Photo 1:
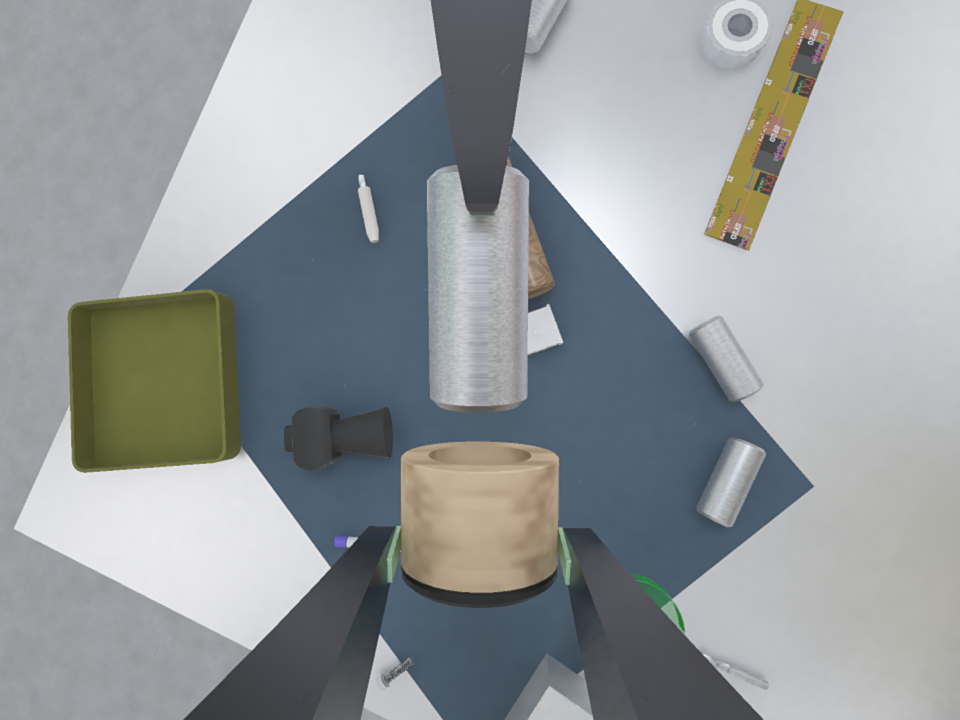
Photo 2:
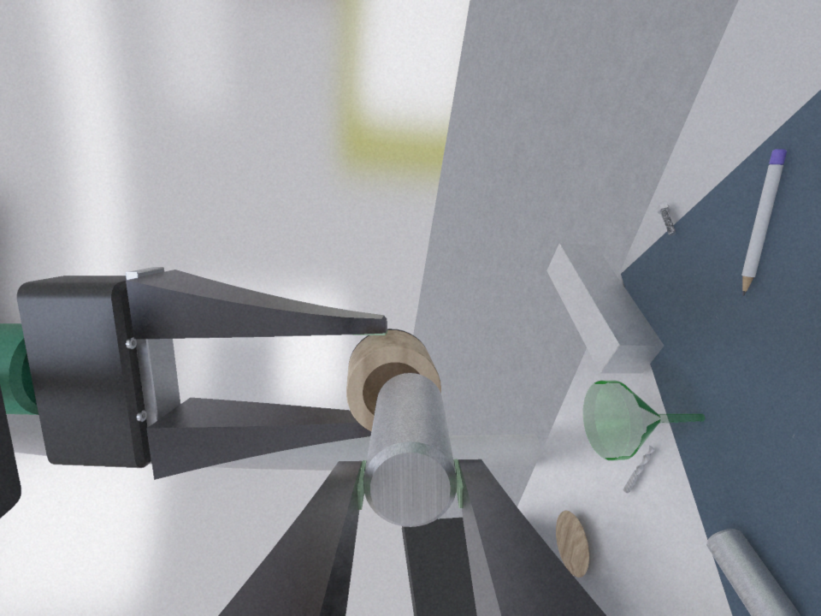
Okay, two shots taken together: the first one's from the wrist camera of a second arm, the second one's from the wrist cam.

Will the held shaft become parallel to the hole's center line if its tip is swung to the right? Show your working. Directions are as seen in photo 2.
Tip at (409, 402)
50 mm back along its center line: (410, 474)
If it were straight, that would be at (428, 474)
The difference has a component of 17.6 px to the left
At about 3.62 px/mm, that's 17.6 / 3.62 = 4.9 mm
Its rear end leans asin(4.9 / 50) = 6° that way, so its tip points to the right
=> No

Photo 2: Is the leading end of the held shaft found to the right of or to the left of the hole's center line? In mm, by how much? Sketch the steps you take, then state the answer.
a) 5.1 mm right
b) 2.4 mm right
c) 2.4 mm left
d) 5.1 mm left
Tip at (409, 402), hole at (394, 392)
Gap along the axis ≈ 12.1 mm
Pushed straight in, it lands at (406, 390)
Its miss has a component of 12.6 px to the right
Scale that way ≈ 2.47 px/mm
Offset = 12.6 / 2.47 = 5.1 mm
=> a

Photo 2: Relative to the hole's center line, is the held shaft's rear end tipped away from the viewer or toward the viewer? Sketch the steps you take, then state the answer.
If it were straight, the held shaft would be seen about 24° from end-on
It's seen about 23° from end-on
Its rear end leans 24 - 23 = 1° toward the viewer, so its tip points away from the viewer
=> Toward

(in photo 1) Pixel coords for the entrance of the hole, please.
(479, 454)

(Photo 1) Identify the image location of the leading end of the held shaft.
(478, 403)

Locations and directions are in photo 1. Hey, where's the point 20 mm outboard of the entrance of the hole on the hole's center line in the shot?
(480, 374)

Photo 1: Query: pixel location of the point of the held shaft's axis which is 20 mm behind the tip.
(478, 326)

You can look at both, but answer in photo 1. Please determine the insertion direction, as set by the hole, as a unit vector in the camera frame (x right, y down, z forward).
[-0.01, 1.00, 0.02]

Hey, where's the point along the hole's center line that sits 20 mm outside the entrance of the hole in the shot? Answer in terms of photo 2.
(398, 413)

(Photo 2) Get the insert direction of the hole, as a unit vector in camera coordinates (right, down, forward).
[-0.10, -0.20, 0.97]

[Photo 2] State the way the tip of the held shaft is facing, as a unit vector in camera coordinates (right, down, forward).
[0.00, -0.20, 0.98]

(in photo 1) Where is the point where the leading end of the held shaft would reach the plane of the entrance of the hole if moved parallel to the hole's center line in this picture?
(478, 450)
